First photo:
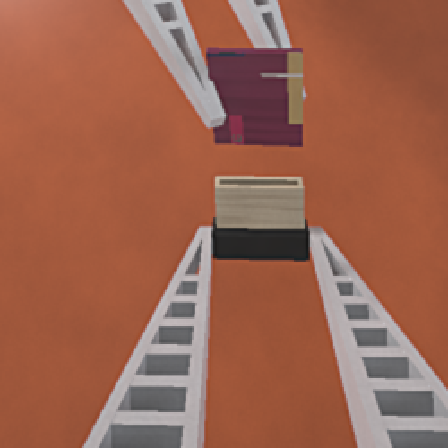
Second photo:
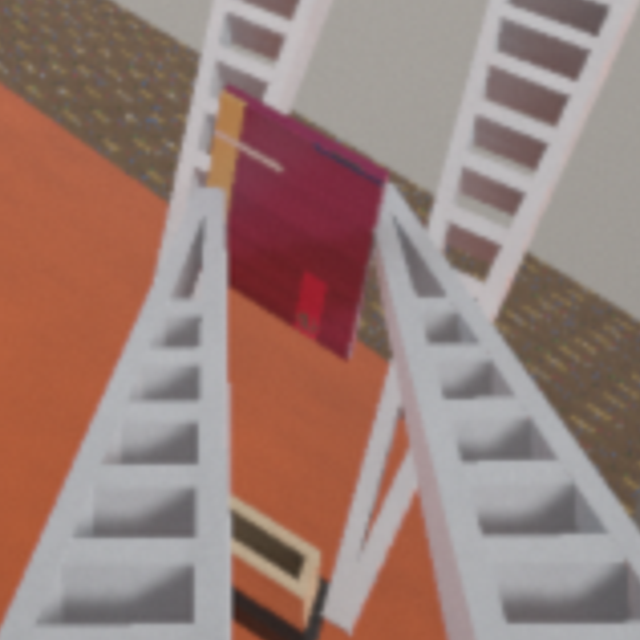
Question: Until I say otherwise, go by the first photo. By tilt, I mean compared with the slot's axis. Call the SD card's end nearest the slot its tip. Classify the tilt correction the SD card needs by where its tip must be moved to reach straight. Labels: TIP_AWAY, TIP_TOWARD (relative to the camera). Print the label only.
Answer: TIP_TOWARD
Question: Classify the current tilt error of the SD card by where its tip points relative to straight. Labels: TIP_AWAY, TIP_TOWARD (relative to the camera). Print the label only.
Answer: TIP_AWAY
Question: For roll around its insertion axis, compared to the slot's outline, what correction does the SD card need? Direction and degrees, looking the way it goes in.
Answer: Counterclockwise 3.4°
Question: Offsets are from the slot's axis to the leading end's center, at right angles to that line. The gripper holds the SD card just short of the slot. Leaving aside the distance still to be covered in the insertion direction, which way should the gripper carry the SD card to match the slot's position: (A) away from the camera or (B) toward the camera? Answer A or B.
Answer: A
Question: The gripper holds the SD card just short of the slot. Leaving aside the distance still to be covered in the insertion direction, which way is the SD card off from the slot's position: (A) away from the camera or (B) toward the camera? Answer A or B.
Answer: B
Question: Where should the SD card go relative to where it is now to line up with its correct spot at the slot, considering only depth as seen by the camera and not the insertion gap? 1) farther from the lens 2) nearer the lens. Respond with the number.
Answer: 1
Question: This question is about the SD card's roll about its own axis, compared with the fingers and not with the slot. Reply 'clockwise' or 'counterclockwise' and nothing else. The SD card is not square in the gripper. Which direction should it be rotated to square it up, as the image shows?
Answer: counterclockwise
